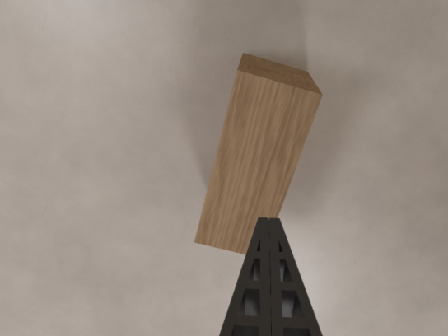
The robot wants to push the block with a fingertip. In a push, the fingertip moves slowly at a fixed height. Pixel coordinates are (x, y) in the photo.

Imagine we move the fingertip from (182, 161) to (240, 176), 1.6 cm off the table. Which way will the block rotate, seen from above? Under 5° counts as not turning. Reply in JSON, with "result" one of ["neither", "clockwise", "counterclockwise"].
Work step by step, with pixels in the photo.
In the photo, it goes mostly right.
The center of mass is at (252, 154). Projected to the push's height, it's at (253, 144).
The push's line passes below the center of mass.
Pushing right, below the center of mass, turns it counterclockwise.
Answer: {"result": "counterclockwise"}
